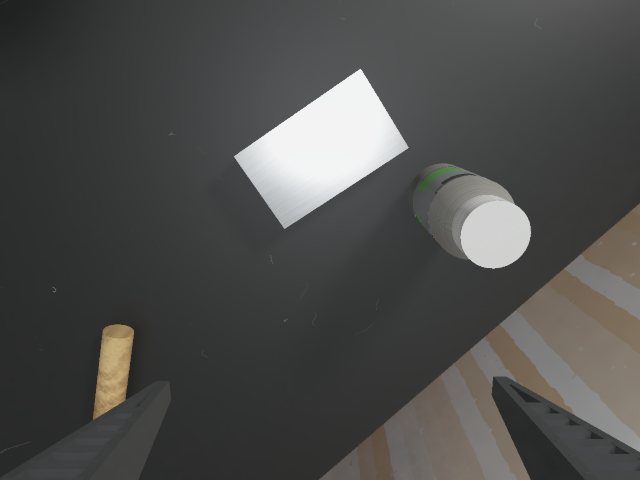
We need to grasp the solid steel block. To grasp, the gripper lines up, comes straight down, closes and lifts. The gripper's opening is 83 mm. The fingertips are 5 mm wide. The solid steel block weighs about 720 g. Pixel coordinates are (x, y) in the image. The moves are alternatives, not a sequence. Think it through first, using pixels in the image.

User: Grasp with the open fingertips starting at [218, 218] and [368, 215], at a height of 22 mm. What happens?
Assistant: Way in: clear.
The fingers overlap it by 3 mm from their tips.
They meet a corner or a slope.
That's too steep for friction to hold.
Answer: It slips out as the fingers close.

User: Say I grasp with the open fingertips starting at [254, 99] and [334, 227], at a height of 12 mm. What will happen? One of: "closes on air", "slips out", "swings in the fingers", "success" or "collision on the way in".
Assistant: Way in: clear.
The fingers overlap it by 13 mm from their tips.
Width at the pads: 47 mm
Once gripped, the pads press on it head-on.
Weight: about 720 g
Center of mass: [321, 150], 16 mm horizontally from the middle of where it's gripped
The pads can hold that.
Answer: success

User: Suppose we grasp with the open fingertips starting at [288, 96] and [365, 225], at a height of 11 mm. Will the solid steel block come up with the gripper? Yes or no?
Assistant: Way in: clear.
The fingers overlap it by 14 mm from their tips.
Width at the pads: 46 mm
Once gripped, the pads press on it head-on.
Weight: about 720 g
Center of mass: [321, 150], 1 mm horizontally from the middle of where it's gripped
The pads can hold that.
Answer: Yes
